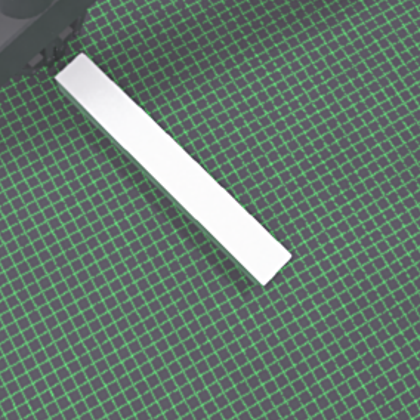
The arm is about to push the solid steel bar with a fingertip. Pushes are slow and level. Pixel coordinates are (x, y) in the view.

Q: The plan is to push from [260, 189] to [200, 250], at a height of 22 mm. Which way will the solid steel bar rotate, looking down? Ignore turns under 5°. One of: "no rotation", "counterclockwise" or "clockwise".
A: clockwise
